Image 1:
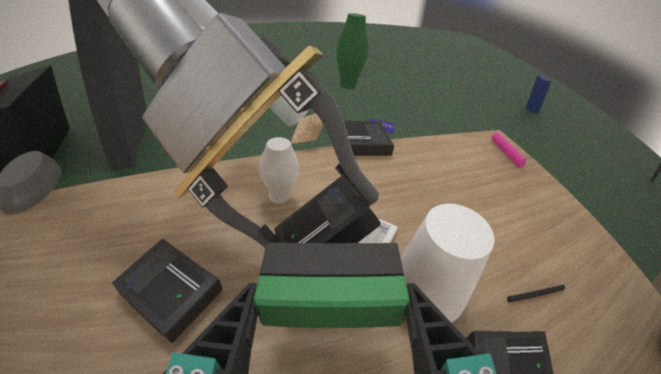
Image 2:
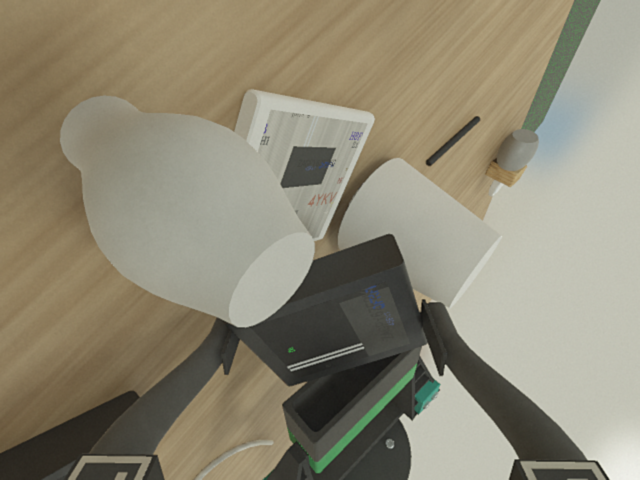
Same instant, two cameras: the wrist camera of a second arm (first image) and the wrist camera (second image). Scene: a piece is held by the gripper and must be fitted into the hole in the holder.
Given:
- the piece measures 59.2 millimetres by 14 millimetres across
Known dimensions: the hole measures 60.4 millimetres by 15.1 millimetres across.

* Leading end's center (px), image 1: [332, 249]
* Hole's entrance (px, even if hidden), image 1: [331, 257]
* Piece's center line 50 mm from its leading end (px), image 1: [313, 209]
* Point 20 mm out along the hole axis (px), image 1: [332, 231]
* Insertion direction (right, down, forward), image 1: [-0.01, 0.55, -0.84]
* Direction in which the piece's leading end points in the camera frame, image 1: [0.25, 0.37, -0.89]
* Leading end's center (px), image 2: [352, 350]
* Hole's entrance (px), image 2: [357, 368]
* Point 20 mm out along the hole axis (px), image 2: [360, 343]
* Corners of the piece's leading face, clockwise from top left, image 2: [283, 356], [418, 313], [429, 344], [286, 388]
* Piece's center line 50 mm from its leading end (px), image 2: [308, 279]
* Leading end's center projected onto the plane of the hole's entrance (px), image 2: [351, 362]
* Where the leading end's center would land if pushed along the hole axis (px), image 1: [332, 262]

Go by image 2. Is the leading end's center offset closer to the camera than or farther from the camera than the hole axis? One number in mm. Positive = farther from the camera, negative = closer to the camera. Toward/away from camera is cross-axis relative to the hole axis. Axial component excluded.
3

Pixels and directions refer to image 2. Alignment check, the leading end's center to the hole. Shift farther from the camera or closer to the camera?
Closer

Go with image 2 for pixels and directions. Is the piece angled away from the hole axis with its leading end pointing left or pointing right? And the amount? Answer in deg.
Right, 18°

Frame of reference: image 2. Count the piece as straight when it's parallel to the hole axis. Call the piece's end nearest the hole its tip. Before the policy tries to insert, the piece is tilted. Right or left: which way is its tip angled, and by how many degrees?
Right, 18 degrees

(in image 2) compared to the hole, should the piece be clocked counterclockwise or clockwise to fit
counterclockwise

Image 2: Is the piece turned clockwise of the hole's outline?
Yes.

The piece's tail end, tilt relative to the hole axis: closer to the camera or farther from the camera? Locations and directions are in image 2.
Closer

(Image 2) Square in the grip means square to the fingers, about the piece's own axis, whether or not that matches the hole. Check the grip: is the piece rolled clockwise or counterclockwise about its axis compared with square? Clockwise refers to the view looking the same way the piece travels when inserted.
Counterclockwise

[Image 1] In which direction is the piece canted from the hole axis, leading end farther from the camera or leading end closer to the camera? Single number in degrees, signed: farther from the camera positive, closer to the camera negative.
-11

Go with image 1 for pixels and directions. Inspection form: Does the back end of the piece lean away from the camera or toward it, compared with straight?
The back end leans 11° away from the camera.
